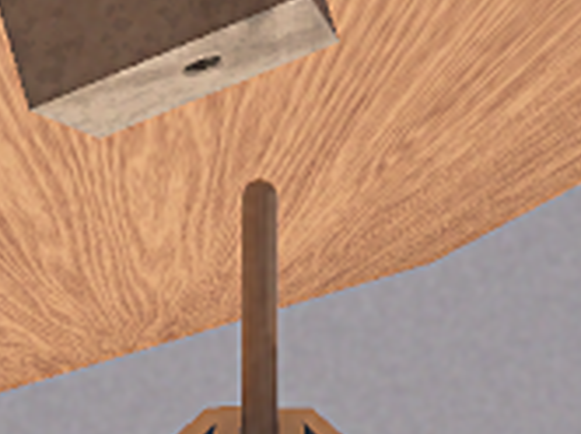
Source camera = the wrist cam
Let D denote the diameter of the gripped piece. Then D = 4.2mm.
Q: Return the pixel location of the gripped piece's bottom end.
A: [259, 179]
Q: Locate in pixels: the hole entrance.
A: [203, 66]
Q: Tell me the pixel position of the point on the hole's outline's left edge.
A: [185, 72]
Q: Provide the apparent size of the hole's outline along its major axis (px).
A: 39 px
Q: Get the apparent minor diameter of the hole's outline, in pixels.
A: 13 px
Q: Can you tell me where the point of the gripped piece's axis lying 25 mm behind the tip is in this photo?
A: [259, 393]
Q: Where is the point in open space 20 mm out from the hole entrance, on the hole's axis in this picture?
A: [254, 229]
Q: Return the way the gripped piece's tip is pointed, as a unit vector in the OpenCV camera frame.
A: [0.00, -1.00, 0.03]
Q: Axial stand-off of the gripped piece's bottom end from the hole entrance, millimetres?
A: 15 mm
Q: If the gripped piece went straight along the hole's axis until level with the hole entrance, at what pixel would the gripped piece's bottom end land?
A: [223, 60]
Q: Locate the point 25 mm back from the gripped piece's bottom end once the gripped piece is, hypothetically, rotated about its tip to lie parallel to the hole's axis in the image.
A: [323, 384]
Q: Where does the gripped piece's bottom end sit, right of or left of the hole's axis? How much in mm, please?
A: right, 2 mm
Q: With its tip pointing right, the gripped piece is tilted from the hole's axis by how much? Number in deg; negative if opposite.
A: +17
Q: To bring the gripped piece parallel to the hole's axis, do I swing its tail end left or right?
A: right
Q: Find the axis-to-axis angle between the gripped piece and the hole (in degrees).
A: 17 degrees
